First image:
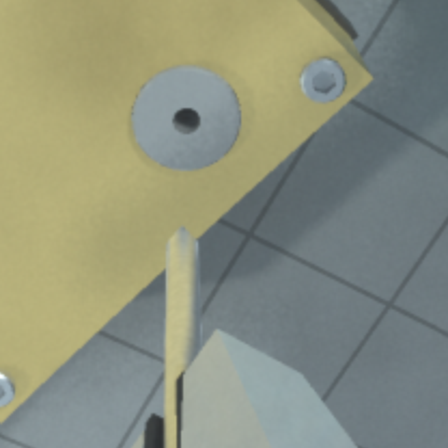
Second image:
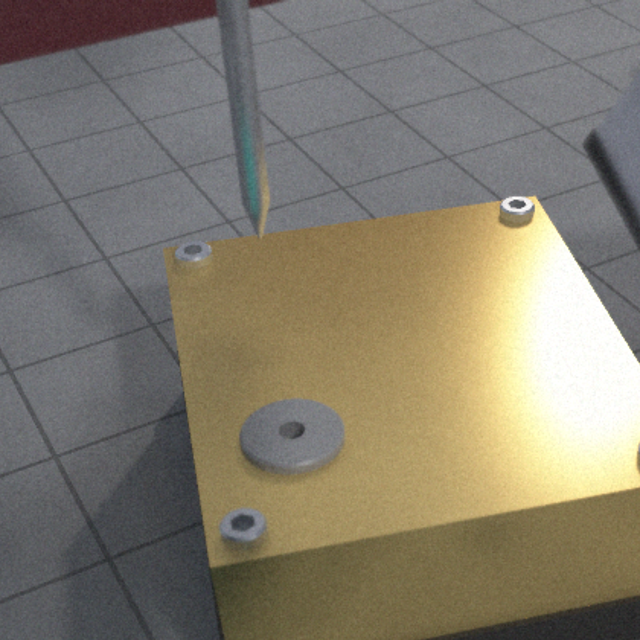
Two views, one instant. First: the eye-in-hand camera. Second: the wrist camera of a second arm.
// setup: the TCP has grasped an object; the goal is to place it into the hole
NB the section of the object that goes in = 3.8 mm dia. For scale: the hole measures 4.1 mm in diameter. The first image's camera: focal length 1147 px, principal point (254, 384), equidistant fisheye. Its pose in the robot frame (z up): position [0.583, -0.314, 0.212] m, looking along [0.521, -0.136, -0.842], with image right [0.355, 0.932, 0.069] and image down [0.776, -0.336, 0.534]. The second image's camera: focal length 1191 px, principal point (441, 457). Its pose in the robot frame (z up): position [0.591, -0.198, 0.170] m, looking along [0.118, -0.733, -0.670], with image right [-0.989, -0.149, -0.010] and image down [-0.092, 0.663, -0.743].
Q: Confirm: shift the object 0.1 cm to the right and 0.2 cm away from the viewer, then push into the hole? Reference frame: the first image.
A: Not yet. That move goes the wrong way. Shift the object 0.1 cm to the right and 0.2 cm toward the viewer. Then guide it straight in.
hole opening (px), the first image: (186, 120)
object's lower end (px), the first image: (182, 228)
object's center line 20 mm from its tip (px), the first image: (183, 305)
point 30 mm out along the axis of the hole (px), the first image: (190, 200)
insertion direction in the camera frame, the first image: [-0.07, -0.53, 0.84]
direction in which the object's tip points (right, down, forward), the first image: [-0.06, -0.53, 0.85]
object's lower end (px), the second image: (260, 237)
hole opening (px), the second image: (291, 430)
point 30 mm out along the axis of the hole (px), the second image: (271, 265)
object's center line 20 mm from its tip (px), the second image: (243, 100)
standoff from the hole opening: 3.3 cm
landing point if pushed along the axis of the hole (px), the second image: (284, 421)
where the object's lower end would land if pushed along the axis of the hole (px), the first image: (179, 135)
